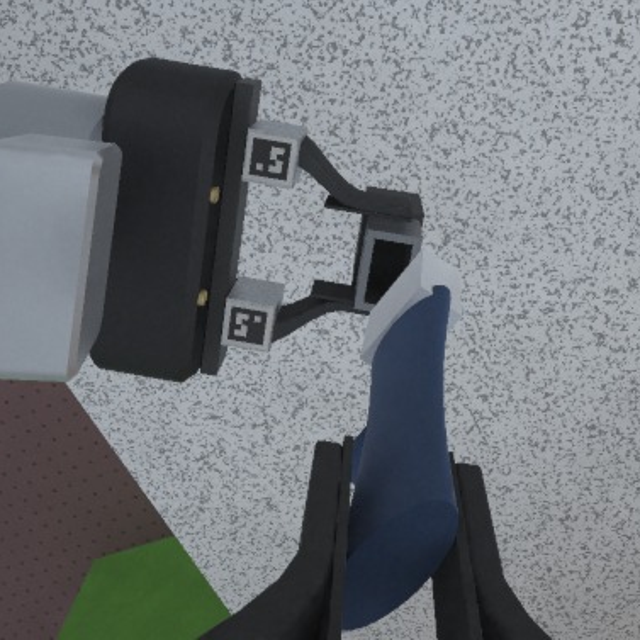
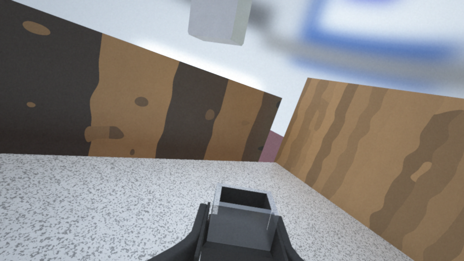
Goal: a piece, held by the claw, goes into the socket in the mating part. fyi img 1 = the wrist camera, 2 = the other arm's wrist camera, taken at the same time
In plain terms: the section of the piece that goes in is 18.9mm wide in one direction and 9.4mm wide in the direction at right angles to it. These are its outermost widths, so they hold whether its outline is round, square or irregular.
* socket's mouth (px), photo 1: (388,274)
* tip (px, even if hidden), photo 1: (414,291)
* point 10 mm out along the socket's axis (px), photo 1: (388,287)
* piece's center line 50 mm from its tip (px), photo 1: (399,450)
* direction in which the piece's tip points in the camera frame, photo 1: [0.11, -0.23, 0.97]
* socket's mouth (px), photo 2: (244,197)
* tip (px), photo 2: (215,40)
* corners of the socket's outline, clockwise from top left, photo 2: (221,186), (266,193), (271,210), (219,201)
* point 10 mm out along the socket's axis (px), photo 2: (249,176)
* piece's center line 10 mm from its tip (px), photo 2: (220,9)
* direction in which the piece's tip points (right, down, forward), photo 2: [-0.20, 0.93, 0.29]
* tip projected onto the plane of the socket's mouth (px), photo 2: (195,187)
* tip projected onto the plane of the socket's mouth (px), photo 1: (403,206)

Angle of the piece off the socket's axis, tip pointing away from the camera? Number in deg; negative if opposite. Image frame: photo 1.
-1

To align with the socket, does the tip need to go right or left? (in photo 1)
left

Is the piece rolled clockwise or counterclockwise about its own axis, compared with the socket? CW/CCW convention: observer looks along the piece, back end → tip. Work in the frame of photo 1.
clockwise

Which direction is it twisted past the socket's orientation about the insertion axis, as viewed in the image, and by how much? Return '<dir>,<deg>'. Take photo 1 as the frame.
clockwise,27

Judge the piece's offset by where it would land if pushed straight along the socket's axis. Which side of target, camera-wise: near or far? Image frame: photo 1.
Near.

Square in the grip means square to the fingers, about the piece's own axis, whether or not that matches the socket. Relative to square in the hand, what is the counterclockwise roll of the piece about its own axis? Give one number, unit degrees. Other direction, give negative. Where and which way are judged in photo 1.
-27

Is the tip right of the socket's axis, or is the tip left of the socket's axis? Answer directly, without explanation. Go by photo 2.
left
